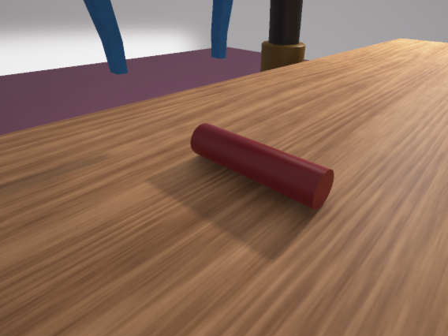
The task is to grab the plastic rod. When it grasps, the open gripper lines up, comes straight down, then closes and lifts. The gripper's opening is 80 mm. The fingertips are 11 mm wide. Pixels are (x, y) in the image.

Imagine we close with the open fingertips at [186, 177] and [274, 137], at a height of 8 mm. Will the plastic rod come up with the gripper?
Yes
